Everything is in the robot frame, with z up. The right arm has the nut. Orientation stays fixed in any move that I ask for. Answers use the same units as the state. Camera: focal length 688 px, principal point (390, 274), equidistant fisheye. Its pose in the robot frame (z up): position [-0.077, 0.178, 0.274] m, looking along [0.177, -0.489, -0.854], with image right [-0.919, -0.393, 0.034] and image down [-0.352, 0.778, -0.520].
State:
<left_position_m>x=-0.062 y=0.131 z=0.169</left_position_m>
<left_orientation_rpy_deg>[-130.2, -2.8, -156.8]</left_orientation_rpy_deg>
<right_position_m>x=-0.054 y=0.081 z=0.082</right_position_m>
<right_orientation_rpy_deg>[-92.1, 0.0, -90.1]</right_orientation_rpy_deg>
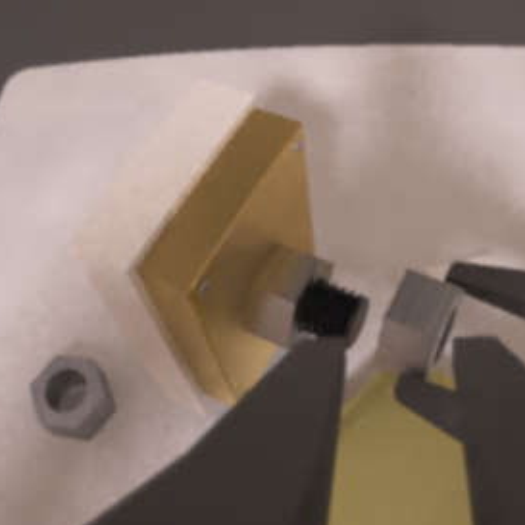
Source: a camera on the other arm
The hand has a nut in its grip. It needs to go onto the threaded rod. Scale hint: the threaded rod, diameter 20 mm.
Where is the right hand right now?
x=-0.054 y=0.081 z=0.082
